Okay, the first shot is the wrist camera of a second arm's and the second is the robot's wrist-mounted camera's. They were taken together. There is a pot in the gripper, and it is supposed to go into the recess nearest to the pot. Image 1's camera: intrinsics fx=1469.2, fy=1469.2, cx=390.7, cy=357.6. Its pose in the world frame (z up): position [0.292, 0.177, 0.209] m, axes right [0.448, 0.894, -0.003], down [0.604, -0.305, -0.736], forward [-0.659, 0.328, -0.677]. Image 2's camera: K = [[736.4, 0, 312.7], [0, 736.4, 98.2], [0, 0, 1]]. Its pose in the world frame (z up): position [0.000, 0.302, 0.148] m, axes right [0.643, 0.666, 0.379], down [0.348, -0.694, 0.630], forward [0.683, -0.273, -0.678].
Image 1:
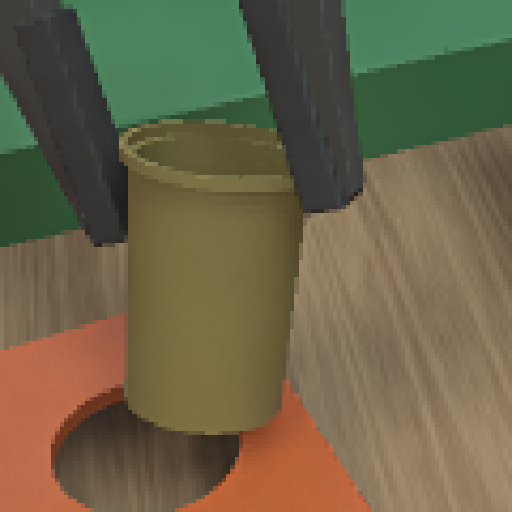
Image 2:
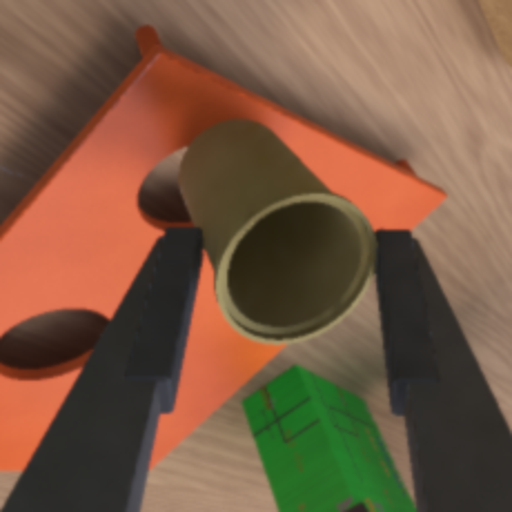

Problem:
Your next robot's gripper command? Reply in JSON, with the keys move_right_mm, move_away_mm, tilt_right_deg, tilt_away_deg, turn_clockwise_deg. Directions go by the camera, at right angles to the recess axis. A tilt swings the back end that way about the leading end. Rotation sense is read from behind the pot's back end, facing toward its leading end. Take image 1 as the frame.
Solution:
{"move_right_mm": -10.9, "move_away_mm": -4.2, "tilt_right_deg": -11, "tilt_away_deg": -17, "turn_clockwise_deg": 0}
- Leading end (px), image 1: [203, 398]
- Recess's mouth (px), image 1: [146, 445]
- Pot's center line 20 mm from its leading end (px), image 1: [211, 291]
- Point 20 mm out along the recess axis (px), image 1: [131, 360]
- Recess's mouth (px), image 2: [201, 188]
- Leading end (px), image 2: [233, 171]
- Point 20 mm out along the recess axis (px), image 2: [225, 250]
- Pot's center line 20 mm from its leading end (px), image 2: [259, 210]
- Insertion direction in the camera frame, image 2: [-0.38, -0.63, 0.68]
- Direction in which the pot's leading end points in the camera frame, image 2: [-0.37, -0.34, 0.86]
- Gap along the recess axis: 5.2 mm
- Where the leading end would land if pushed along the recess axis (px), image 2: [227, 156]
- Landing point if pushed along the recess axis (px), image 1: [206, 419]
